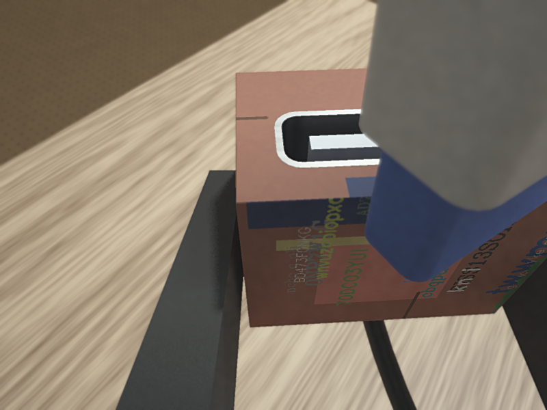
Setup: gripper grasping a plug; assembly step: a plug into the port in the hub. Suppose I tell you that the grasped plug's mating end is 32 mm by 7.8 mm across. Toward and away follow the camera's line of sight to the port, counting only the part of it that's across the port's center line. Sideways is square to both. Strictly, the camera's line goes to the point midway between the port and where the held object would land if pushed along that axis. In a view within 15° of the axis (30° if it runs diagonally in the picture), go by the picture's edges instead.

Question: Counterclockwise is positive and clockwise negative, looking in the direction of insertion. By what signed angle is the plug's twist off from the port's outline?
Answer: +29.3°
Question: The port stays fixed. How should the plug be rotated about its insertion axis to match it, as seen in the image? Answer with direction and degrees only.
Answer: clockwise 29.3 degrees
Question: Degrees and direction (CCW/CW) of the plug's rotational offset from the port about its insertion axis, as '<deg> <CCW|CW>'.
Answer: 29.3 CCW
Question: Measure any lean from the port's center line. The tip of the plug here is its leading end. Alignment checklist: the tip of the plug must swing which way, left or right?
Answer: left
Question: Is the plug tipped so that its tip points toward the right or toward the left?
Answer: Its tip points toward the right.
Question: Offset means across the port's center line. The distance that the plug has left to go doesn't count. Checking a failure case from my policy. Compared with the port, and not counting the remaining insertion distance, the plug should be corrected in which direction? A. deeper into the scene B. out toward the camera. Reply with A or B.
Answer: A
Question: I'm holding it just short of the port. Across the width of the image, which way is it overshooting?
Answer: To the right.
